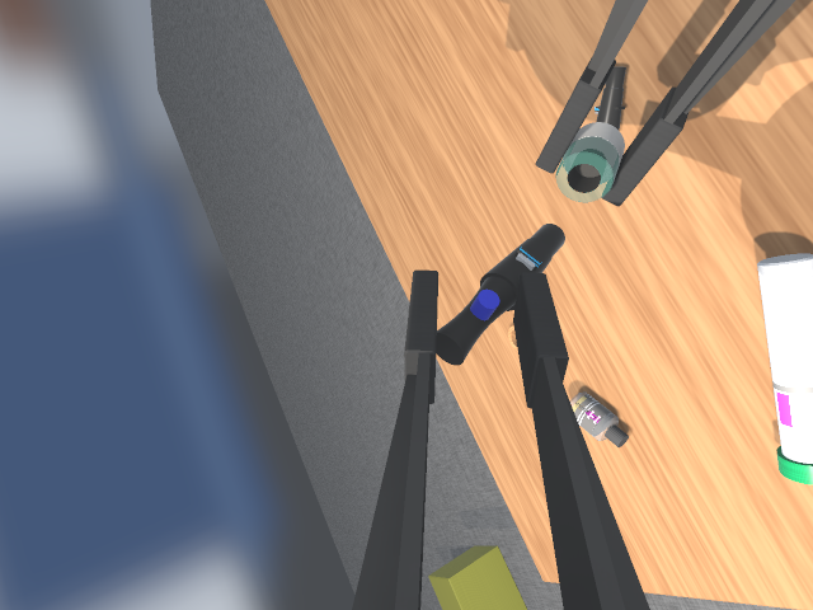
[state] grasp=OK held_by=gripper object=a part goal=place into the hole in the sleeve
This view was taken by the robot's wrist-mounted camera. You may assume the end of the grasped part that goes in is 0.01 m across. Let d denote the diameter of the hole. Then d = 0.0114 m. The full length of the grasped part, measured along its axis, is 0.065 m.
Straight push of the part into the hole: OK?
Not yet. Tilt the part's back end 13° right and 2° towards the camera, pivoting on its leading end. Shift the part 2.2 mm right and 13.8 mm towards the camera. Then slide it straight in.
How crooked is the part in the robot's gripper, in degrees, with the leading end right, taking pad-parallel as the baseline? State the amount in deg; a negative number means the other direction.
35
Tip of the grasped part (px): [552, 235]
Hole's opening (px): [583, 178]
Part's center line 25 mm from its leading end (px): [516, 274]
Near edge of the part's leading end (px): [556, 225]
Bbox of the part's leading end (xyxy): [540, 223, 565, 246]
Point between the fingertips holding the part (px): [476, 296]
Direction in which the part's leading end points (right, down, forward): [0.62, -0.59, 0.51]
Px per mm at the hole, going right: 2.9
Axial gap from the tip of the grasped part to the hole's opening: 18.2 mm
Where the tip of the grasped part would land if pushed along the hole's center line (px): [564, 207]
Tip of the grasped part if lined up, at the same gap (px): [572, 206]
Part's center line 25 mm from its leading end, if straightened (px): [533, 279]
